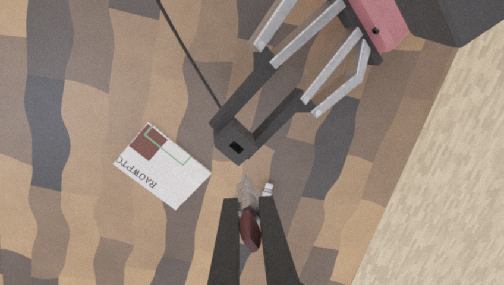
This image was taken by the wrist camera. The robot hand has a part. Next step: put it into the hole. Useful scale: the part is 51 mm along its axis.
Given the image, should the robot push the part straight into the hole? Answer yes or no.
No. Swing the part's tail end 5° to the right and 10° away from the viewer, pivoting on its leading end. Turn it 12° anticlockwise, as seen from its tail end. Move the part 1.1 mm to the left and 6.3 mm toward the viewer. Then push it straight in.
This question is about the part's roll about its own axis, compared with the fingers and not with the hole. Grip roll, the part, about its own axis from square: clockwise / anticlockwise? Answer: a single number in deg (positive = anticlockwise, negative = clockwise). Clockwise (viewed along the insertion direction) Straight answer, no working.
29
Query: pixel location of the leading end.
(247,182)
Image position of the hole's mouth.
(236,147)
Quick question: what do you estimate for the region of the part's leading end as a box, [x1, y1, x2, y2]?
[240, 175, 253, 189]
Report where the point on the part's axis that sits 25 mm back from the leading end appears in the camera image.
(248,206)
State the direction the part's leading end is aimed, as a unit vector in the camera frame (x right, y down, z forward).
[-0.04, -0.33, 0.94]
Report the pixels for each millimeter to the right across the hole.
1.5
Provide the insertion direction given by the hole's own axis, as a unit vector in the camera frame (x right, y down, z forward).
[-0.17, -0.46, 0.87]
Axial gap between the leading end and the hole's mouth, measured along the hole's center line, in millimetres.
30.5 mm
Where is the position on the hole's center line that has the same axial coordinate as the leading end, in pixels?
(243,173)
